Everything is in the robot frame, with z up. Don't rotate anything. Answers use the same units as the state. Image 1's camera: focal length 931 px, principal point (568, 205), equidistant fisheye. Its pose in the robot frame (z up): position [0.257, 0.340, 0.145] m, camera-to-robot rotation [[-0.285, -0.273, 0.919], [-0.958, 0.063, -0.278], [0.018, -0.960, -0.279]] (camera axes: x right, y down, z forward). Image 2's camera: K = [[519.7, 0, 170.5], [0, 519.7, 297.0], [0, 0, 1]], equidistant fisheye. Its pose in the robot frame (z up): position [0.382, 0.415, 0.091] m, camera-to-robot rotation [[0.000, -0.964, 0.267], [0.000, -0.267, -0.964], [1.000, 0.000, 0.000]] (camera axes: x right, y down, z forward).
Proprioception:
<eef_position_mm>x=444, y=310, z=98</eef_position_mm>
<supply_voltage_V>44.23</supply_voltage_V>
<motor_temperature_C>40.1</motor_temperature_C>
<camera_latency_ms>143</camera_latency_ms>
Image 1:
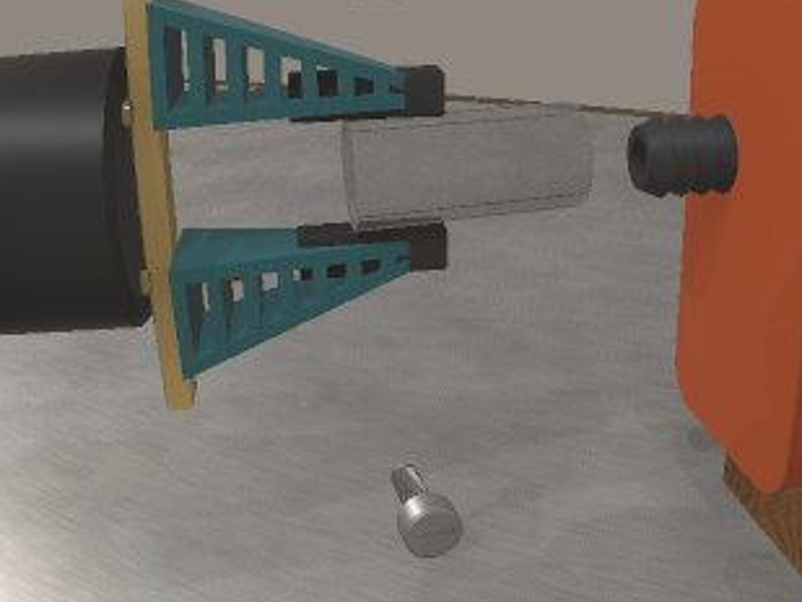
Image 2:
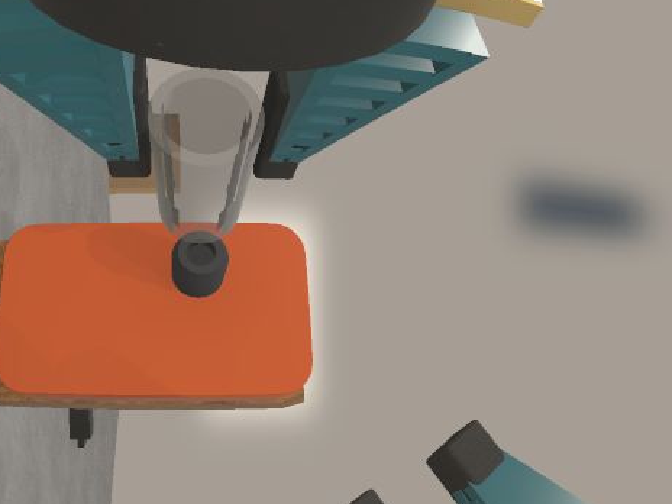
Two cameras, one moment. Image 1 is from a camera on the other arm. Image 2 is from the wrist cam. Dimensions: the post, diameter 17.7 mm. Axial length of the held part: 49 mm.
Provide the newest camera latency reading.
143 ms
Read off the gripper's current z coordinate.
98 mm
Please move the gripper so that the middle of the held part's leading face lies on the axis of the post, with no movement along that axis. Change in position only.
x=-10, y=0, z=1
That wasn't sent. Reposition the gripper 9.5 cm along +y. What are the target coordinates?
x=444, y=405, z=98
